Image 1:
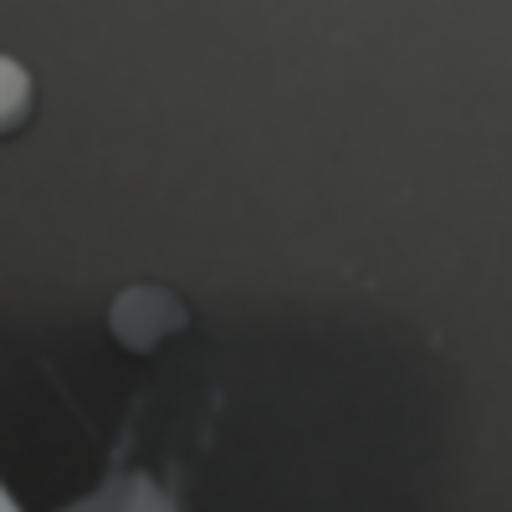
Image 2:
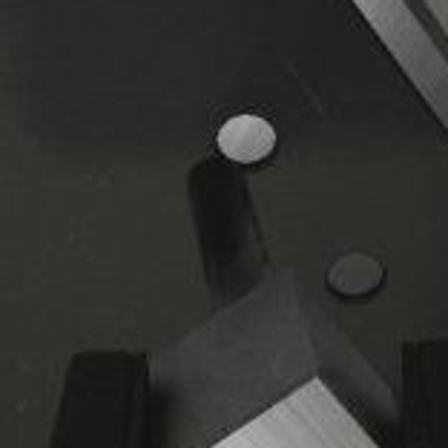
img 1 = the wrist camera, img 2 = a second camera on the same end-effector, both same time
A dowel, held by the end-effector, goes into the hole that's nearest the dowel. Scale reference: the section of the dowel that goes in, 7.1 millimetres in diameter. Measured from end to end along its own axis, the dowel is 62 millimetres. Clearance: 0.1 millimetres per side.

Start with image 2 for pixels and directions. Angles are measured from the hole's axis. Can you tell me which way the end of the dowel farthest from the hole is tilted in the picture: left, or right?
Right
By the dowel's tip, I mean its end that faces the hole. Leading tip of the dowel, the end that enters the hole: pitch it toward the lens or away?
Toward the lens
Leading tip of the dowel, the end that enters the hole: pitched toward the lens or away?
Away
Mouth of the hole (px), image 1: (148, 323)
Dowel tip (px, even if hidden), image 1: (189, 362)
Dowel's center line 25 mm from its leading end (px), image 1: (148, 494)
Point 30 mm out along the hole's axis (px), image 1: (130, 448)
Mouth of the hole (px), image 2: (246, 143)
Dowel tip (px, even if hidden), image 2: (215, 181)
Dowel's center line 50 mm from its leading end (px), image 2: (273, 413)
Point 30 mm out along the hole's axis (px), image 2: (254, 276)
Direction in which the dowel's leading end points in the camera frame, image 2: [-0.14, -0.48, 0.87]
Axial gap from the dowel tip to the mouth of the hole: 0.0095 m
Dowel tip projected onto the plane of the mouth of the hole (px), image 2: (214, 143)
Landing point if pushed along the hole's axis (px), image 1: (192, 327)
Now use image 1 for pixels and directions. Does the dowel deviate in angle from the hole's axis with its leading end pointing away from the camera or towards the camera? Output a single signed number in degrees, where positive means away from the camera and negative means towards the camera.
-5
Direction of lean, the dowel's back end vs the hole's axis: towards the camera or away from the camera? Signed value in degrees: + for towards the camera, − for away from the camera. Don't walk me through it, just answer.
-5
